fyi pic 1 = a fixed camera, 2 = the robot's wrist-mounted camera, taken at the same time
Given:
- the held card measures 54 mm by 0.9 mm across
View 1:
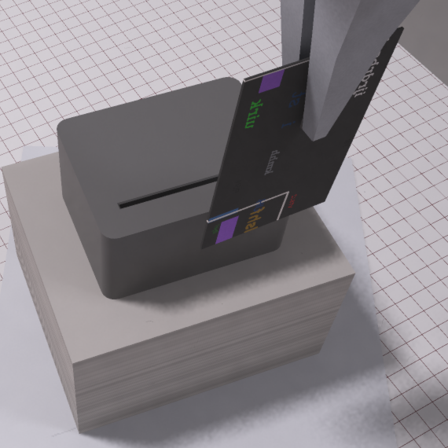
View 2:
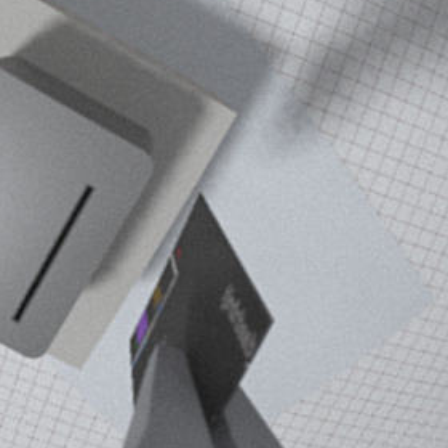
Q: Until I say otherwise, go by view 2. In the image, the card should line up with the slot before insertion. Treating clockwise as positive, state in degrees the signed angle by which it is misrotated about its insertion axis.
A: -6°

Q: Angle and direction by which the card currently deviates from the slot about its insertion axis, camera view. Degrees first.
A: 6° counterclockwise

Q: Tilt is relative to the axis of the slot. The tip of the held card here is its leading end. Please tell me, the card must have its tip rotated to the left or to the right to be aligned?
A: To the right.

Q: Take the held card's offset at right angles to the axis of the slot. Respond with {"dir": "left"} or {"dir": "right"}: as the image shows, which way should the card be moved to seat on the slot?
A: {"dir": "left"}
